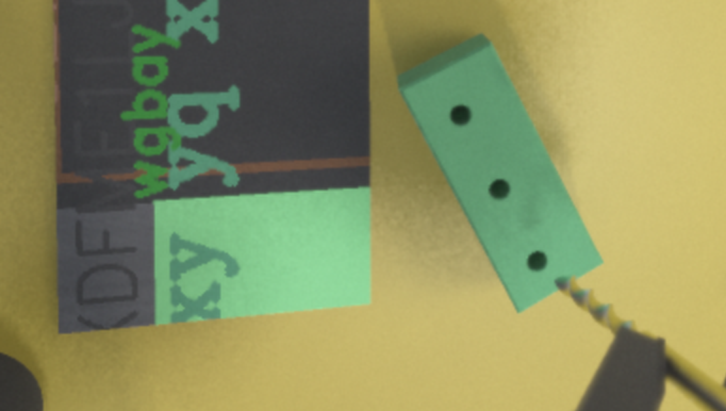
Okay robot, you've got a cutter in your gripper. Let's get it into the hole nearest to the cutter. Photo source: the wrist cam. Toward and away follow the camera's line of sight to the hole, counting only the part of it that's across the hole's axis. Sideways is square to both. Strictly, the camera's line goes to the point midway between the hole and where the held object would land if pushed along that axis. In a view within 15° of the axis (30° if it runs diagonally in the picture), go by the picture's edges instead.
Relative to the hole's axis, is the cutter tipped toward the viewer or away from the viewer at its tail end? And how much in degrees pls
2 deg toward

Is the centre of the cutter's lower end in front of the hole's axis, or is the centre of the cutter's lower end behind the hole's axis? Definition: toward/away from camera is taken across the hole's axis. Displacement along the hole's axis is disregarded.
In front

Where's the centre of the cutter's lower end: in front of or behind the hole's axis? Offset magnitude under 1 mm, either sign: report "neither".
In front

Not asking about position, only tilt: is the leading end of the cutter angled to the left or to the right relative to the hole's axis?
Left

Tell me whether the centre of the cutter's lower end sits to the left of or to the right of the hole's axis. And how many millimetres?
2.6 mm right

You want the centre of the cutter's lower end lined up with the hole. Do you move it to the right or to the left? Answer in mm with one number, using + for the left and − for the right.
+2.6

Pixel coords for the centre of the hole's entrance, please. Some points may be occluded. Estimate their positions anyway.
[537, 261]

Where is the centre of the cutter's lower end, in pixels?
[564, 280]

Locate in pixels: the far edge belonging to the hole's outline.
[541, 270]

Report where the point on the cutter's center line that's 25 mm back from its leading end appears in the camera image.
[619, 324]

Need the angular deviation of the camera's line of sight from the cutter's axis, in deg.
23

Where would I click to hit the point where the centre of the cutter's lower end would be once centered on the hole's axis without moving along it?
[558, 305]

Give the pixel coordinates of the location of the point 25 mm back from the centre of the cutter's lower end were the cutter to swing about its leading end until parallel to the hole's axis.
[598, 345]

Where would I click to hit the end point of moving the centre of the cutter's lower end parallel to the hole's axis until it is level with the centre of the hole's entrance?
[542, 239]

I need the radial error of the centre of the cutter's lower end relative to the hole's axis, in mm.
4.1
